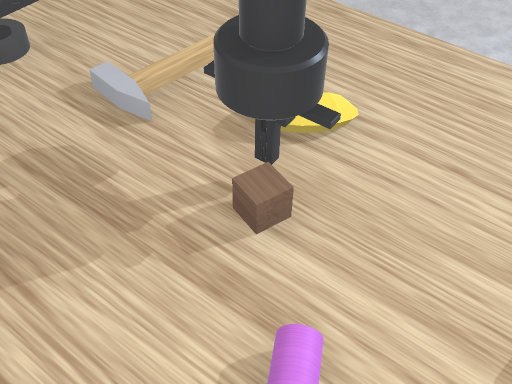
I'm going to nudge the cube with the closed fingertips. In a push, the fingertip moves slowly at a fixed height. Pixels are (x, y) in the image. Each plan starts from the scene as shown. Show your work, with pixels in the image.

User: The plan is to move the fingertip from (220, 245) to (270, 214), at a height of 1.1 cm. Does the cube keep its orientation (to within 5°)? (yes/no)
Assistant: Center of mass: (262, 197)
Looking along the push, its line passes 1.4 cm right of the center of mass.
Pushing on the right turns it counterclockwise.
Answer: no

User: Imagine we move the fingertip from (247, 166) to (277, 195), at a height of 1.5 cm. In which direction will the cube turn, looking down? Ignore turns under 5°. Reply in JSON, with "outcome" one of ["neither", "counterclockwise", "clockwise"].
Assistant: Center of mass: (262, 197)
Looking along the push, its line passes 1.1 cm left of the center of mass.
Pushing on the left turns it clockwise.
Answer: {"outcome": "clockwise"}

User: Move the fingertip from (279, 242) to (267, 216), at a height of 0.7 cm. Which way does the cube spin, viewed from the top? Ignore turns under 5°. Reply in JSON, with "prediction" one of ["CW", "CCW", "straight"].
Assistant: Center of mass: (262, 197)
The line of the push goes through the center of mass.
That leaves almost no lever to turn it.
Answer: {"prediction": "straight"}

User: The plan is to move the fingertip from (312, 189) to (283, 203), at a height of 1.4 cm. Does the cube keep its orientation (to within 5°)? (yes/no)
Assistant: Center of mass: (262, 197)
Looking along the push, its line passes 1.2 cm left of the center of mass.
Pushing on the left turns it clockwise.
Answer: no

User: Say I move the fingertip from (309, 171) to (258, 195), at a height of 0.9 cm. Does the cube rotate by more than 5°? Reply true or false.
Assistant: Center of mass: (262, 197)
Looking along the push, its line passes 0.9 cm right of the center of mass.
Pushing on the right turns it counterclockwise.
Answer: true

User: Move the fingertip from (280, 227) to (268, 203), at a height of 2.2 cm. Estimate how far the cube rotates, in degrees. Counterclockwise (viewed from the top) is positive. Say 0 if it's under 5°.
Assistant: Center of mass: (262, 197)
The line of the push goes through the center of mass.
That leaves almost no lever to turn it.
Answer: 0
